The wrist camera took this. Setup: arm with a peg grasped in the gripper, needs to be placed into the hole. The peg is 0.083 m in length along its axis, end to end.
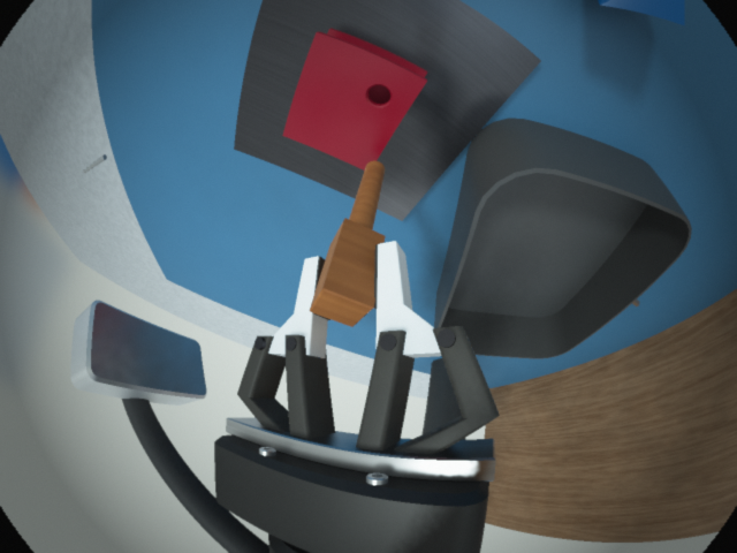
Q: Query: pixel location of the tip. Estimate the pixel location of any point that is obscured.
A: (375, 168)
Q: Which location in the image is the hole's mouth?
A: (378, 96)
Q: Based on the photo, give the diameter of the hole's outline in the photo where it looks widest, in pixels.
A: 23 px
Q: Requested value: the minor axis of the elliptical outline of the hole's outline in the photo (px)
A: 20 px
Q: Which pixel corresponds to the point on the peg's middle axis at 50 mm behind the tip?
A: (358, 233)
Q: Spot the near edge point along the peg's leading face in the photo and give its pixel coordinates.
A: (378, 162)
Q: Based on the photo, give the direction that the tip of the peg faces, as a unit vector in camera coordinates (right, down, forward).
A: [0.15, -0.78, 0.60]
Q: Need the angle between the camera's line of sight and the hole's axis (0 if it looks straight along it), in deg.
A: 20°
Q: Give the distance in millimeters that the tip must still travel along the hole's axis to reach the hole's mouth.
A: 9 mm
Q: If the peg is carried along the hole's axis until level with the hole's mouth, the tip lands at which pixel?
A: (378, 159)
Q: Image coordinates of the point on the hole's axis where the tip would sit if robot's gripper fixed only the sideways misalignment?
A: (375, 101)
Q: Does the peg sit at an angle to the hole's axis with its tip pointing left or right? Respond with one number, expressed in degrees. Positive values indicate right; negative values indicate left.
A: -1
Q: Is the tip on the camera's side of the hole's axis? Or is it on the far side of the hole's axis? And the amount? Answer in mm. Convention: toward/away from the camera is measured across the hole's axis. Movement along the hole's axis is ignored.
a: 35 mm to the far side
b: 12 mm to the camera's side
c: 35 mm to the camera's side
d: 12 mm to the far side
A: a
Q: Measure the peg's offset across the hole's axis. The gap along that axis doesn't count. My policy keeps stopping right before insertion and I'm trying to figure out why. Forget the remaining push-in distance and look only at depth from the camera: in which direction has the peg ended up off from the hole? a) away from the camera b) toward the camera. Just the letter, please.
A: a
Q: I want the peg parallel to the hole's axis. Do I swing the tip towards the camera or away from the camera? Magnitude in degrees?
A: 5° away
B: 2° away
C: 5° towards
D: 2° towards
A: C
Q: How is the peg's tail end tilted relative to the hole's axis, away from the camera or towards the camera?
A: towards
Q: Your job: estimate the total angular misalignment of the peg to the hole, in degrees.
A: 5°
